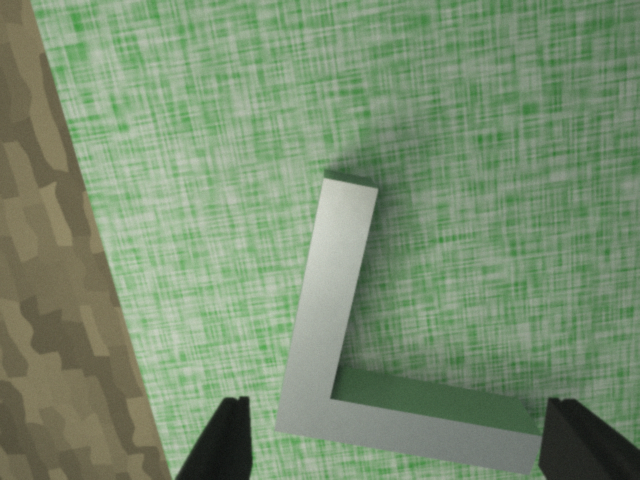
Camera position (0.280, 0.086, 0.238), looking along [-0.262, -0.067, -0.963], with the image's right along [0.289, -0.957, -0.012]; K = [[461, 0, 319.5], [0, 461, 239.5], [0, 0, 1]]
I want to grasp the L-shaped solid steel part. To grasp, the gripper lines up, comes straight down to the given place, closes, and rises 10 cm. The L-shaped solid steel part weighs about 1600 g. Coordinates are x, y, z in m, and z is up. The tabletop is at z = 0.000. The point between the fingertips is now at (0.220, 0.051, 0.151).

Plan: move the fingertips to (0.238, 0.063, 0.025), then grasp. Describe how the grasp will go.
It swings in the fingers, since they grip too far from its center of mass.

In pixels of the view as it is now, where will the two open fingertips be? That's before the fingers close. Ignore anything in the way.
(278, 213) and (414, 213)

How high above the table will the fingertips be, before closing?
0.025 m

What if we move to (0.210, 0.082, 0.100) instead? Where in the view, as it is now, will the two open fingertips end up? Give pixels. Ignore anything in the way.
(175, 327) and (370, 327)

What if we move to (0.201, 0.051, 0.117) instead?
(251, 404) and (463, 405)

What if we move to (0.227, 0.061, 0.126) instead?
(235, 335) and (474, 335)

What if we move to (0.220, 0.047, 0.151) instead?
(267, 433) and (556, 435)
